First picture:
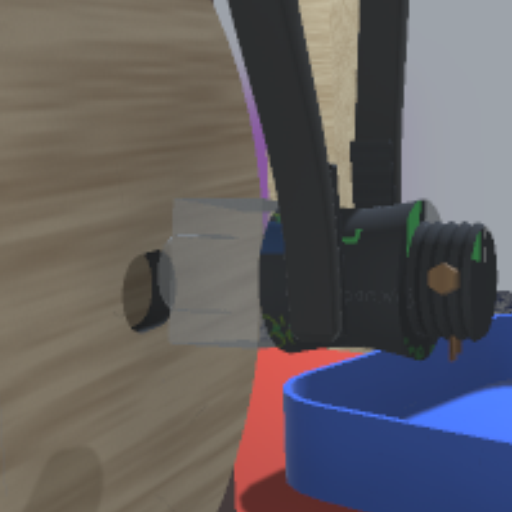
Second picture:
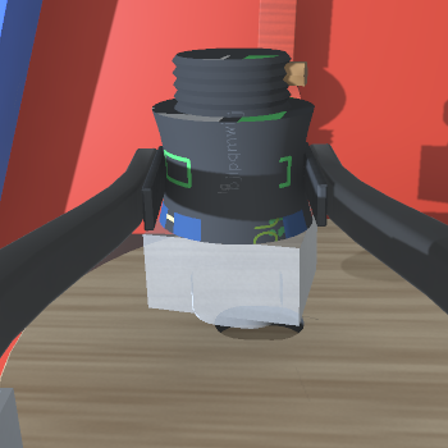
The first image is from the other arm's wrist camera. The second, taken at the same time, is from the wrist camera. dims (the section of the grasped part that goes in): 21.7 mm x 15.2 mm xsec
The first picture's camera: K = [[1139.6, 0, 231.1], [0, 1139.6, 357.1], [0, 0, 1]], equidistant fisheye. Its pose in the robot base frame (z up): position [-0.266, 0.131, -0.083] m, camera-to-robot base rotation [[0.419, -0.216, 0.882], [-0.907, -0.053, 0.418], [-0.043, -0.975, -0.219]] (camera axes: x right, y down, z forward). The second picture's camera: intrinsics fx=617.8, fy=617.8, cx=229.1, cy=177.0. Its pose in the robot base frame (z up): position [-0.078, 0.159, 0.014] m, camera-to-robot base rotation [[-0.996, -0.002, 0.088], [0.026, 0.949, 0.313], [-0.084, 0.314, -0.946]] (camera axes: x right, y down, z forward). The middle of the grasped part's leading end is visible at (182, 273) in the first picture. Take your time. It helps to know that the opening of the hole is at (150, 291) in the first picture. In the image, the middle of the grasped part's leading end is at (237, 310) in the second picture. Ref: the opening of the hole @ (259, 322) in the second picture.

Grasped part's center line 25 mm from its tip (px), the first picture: (299, 276)
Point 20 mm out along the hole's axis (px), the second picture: (258, 247)
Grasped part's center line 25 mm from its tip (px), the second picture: (235, 213)
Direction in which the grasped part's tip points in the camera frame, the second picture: [0.03, 0.95, 0.31]
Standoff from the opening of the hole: 4.8 mm
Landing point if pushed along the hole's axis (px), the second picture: (237, 328)
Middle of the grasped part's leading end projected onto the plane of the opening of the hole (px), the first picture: (161, 272)

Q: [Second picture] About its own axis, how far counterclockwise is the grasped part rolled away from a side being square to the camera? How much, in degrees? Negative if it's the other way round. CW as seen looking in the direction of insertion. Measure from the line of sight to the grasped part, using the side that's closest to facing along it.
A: -15

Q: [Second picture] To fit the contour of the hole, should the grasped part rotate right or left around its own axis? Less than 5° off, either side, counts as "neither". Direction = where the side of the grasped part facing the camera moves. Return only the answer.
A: Right

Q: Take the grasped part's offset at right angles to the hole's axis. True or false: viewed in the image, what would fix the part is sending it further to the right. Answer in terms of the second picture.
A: True

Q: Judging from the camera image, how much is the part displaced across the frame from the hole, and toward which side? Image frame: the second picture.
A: 5.2 mm toward the left

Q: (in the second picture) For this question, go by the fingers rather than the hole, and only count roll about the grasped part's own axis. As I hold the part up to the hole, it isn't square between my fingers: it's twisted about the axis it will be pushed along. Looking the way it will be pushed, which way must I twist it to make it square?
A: Counterclockwise

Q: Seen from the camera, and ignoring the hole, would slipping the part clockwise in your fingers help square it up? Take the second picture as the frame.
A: No

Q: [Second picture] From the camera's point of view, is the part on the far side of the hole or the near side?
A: The near side

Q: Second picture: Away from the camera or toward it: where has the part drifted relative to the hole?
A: Toward it
